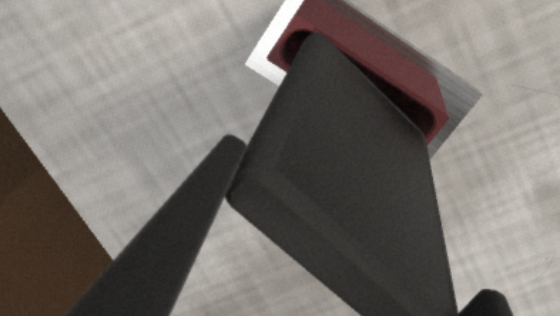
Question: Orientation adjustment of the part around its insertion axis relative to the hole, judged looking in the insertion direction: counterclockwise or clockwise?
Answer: counterclockwise

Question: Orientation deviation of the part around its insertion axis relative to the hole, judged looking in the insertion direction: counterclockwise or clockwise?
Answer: clockwise

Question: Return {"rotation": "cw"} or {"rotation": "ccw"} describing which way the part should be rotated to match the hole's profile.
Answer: {"rotation": "ccw"}

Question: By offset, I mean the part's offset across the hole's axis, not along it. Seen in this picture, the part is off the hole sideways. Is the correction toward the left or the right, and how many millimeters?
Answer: Toward the left, 2.4 mm

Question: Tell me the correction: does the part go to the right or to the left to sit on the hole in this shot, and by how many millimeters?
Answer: To the left, 2.4 millimeters

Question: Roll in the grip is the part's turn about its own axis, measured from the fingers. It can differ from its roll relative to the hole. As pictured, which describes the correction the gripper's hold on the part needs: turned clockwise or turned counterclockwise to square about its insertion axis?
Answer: It needs to be turned counterclockwise.

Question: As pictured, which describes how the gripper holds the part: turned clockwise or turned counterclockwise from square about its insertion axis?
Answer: It's held turned clockwise from square.
